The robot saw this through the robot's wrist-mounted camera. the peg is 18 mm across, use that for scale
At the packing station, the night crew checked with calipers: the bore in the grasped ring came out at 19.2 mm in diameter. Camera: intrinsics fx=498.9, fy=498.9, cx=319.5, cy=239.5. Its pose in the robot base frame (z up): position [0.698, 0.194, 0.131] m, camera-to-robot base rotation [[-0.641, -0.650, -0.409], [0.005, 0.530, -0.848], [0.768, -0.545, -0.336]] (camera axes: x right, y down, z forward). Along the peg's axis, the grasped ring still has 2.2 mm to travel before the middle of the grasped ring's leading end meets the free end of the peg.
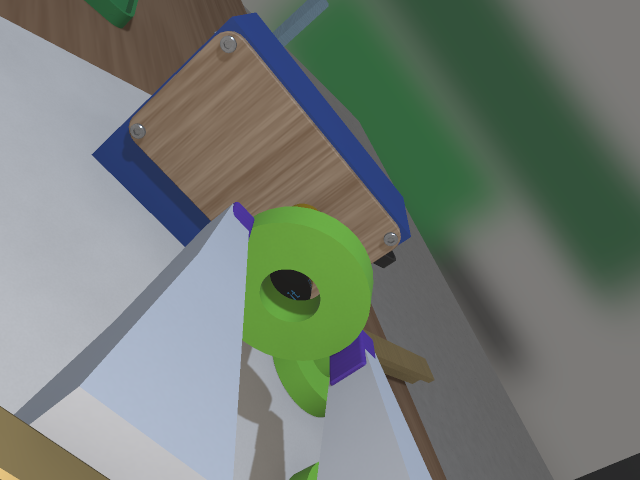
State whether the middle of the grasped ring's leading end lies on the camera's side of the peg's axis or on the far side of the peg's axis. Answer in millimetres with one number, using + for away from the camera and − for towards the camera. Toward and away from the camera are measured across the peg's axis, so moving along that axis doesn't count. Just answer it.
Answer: -8.6

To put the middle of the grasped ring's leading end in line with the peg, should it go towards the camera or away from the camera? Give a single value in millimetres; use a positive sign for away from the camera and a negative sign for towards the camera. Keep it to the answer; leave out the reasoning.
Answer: +8.6

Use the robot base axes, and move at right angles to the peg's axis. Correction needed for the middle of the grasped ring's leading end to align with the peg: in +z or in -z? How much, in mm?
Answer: 8.6 mm -z

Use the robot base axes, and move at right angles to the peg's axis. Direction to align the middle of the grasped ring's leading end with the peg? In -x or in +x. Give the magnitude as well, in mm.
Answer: 2.8 mm -x

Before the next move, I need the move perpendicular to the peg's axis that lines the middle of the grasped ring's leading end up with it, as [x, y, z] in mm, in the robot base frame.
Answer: [-2.8, 0.4, -8.6]

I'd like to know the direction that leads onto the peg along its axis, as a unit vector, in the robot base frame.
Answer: [-0.13, -0.99, 0.00]
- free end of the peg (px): (285, 291)
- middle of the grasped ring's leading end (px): (297, 276)
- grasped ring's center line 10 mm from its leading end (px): (291, 291)
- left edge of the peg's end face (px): (259, 285)
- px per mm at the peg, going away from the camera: 2.5
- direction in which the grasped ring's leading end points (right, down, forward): [0.16, -0.44, 0.89]
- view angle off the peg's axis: 33 degrees
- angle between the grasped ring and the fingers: 9 degrees
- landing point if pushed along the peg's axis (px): (298, 272)
